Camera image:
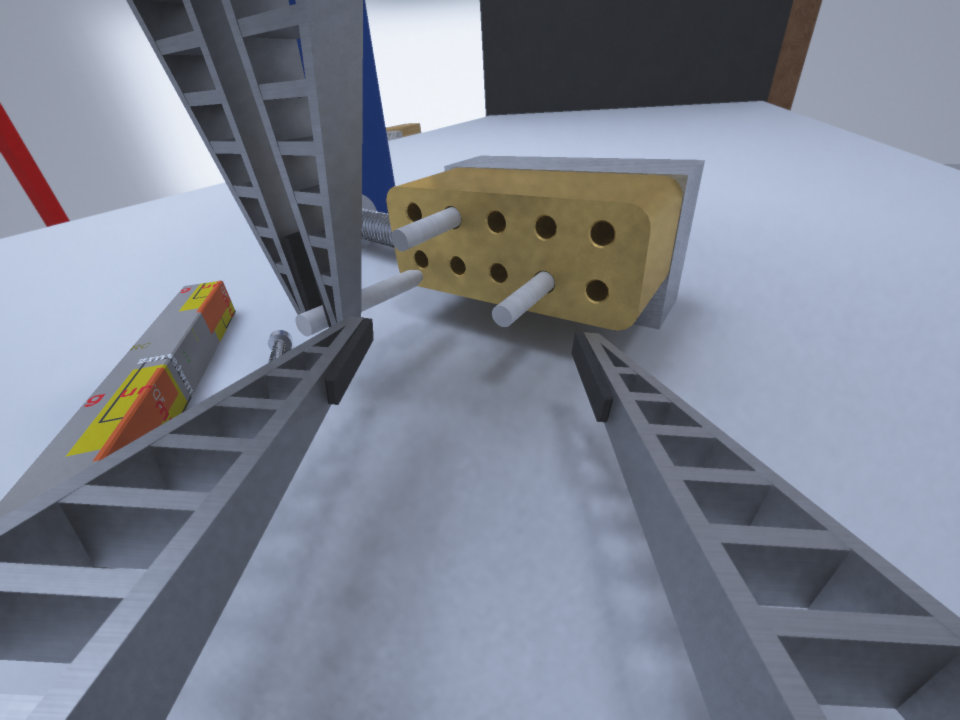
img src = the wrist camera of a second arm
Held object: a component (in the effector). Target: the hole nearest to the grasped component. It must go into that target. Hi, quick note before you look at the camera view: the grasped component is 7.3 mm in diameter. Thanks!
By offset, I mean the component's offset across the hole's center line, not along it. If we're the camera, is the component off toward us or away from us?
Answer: toward us
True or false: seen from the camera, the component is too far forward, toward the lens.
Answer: True
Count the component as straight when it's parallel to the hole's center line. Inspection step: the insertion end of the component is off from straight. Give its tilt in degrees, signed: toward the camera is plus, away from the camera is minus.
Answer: -5°
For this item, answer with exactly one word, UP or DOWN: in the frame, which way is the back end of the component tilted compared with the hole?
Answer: UP
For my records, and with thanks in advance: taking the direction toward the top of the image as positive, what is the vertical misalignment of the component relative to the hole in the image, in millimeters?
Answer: -5.4 mm
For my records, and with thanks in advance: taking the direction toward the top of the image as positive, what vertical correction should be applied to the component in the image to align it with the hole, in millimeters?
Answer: +5.4 mm
